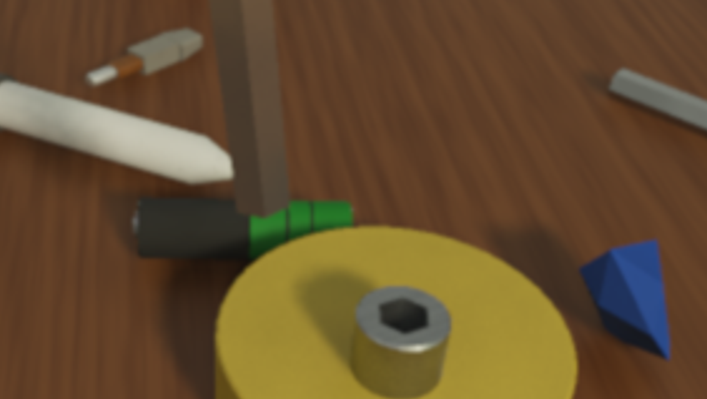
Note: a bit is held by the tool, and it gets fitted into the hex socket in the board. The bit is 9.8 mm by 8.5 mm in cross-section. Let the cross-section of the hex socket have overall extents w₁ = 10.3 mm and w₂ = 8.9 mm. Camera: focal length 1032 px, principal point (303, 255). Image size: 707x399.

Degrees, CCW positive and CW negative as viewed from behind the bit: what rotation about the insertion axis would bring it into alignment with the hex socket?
-9°

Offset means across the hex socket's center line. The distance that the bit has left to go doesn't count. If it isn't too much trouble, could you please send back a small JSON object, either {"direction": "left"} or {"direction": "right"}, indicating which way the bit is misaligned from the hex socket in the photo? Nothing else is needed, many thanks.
{"direction": "left"}

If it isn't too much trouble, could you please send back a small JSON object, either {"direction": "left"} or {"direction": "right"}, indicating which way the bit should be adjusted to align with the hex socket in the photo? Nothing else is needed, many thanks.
{"direction": "right"}

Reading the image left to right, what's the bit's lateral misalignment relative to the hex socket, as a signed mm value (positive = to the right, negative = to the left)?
-25.9 mm

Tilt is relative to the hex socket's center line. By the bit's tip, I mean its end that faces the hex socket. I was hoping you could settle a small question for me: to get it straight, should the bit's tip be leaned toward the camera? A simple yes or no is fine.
Yes

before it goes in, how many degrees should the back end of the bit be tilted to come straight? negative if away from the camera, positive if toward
-4°

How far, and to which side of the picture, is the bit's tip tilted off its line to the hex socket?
7° to the right

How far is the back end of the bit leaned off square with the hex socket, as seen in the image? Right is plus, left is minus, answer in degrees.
-7°

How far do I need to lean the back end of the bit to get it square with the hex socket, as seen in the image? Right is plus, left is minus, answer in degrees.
7°

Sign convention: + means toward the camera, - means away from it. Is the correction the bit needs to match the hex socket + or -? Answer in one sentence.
The correction is -.

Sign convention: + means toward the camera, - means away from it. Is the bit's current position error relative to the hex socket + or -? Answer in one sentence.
The error is +.

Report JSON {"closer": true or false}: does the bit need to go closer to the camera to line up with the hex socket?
{"closer": false}
